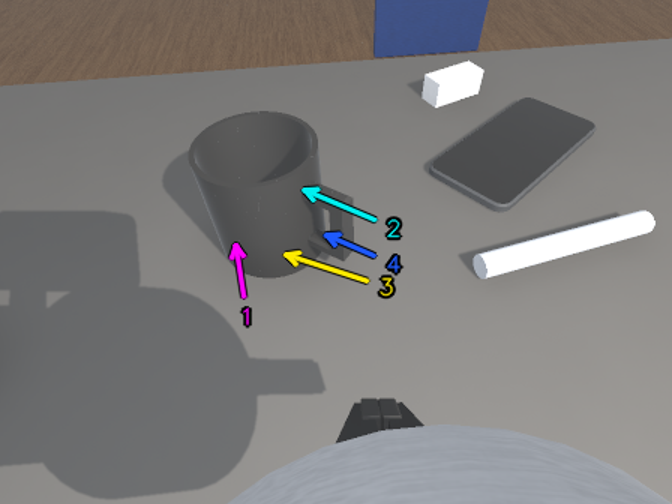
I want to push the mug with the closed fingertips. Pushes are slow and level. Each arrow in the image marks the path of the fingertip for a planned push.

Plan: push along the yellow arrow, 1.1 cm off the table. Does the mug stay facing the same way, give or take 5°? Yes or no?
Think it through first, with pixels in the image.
The push goes from [366, 280] to [286, 254].
In the image, it goes mostly left.
The center of mass is at [274, 207]. Projected to the push's height, it's at [279, 230].
The push's line passes below the center of mass.
Pushing left, below the center of mass, turns it clockwise.
Answer: No
